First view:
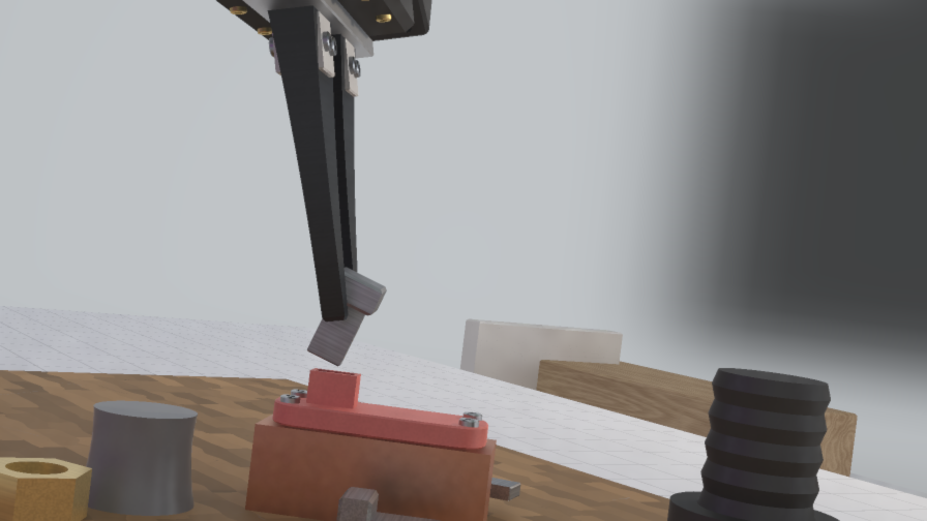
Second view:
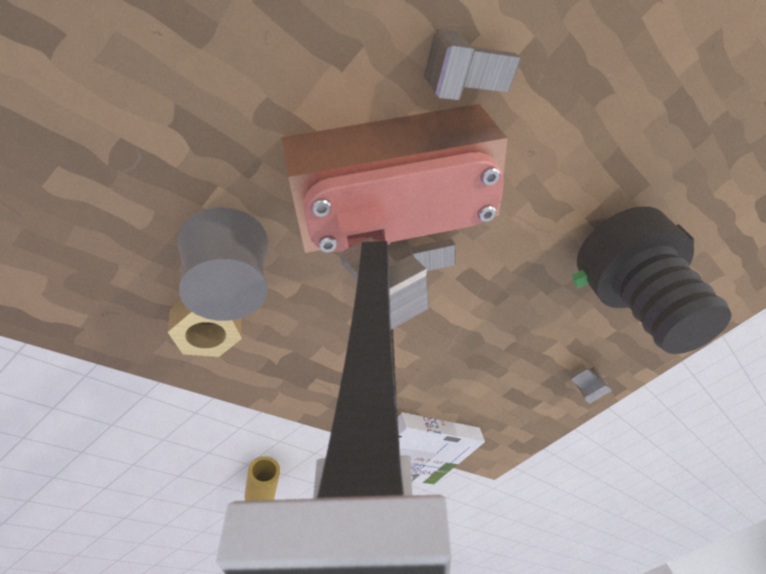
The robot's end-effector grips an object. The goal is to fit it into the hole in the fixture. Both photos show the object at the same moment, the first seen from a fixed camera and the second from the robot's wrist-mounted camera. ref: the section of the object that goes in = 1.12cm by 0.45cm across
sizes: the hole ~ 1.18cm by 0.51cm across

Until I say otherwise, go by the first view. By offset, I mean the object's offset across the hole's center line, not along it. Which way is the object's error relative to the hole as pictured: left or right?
Left
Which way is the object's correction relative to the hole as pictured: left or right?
Right
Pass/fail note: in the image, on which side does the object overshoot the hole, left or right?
Left
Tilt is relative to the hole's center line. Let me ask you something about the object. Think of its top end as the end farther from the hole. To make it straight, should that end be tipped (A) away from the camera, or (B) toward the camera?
A
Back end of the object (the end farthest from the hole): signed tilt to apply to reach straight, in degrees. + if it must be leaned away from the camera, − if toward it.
4°
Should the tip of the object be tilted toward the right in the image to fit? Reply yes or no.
yes
